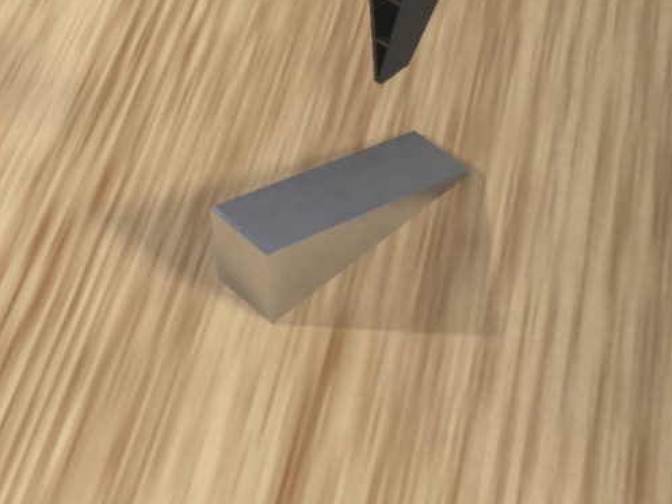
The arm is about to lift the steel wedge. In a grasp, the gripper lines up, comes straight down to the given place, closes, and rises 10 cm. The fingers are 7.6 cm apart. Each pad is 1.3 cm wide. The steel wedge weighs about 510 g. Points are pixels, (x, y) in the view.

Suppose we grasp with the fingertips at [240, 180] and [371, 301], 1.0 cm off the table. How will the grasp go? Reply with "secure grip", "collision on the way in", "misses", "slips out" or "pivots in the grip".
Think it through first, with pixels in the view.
Way in: clear.
The fingers overlap it by 2.1 cm from their tips.
Width at the pads: 3.0 cm
Once gripped, the pads press on it head-on.
Weight: about 510 g
Center of mass: [318, 222], 0.8 cm horizontally from the middle of where it's gripped
The pads can hold that.
Answer: secure grip
